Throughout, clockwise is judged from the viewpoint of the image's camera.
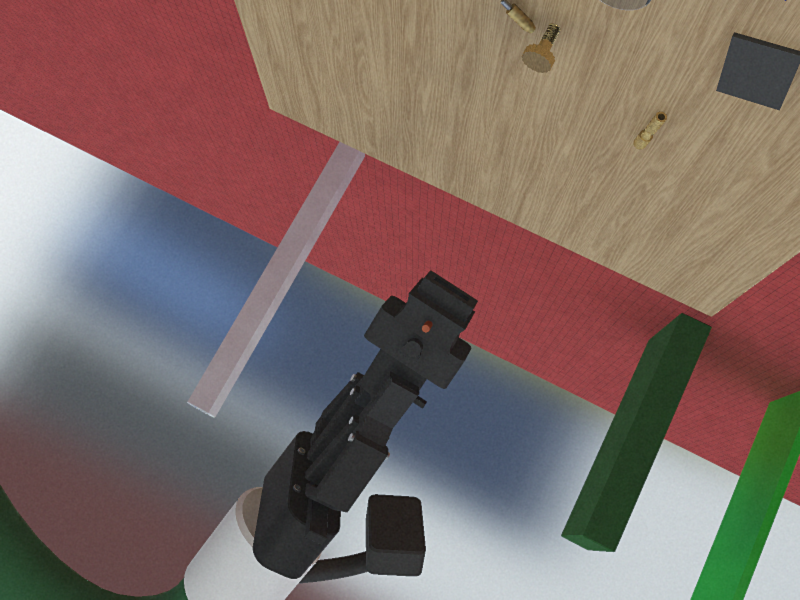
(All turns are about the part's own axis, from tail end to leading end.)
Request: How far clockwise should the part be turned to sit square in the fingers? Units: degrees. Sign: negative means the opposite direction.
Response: -19
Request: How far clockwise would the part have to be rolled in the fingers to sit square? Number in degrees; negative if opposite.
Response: -19
